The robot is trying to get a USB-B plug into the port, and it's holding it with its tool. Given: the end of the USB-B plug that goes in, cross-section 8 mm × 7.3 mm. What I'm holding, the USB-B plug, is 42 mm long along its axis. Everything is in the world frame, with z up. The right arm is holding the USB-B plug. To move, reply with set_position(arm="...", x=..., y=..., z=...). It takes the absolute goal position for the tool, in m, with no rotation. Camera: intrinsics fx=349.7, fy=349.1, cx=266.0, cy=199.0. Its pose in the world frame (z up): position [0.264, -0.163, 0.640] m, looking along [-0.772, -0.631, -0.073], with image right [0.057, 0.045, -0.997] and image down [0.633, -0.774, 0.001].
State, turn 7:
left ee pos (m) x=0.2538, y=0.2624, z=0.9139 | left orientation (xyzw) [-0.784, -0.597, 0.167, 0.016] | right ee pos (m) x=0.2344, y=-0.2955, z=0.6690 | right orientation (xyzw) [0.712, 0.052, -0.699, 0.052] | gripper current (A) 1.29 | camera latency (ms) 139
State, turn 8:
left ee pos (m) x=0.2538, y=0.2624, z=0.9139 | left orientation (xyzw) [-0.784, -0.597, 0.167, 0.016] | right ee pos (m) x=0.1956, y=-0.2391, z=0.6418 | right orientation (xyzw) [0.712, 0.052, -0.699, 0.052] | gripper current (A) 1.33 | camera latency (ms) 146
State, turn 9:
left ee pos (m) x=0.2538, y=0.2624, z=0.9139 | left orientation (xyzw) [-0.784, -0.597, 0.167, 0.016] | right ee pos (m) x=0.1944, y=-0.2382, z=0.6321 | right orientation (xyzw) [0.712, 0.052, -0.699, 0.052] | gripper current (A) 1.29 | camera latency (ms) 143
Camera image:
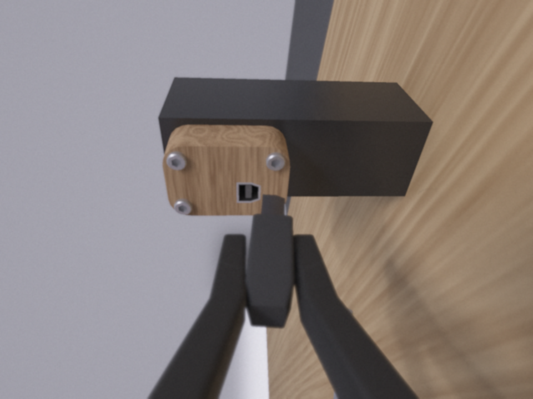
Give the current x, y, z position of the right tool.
x=0.1944, y=-0.2382, z=0.6321
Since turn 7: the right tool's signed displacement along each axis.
x=-0.0400, y=0.0573, z=-0.0369
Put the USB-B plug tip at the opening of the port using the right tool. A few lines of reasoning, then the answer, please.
Now at x=0.1944, y=-0.2382, z=0.6321
Move by x=-0.0173, y=-0.0090, z=0.0078
x: 0.1944 - 0.0173 = 0.1771
y: -0.2382 - 0.0090 = -0.2472
z: 0.6321 + 0.0078 = 0.6399
Answer: set_position(arm="right", x=0.1771, y=-0.2472, z=0.6399)
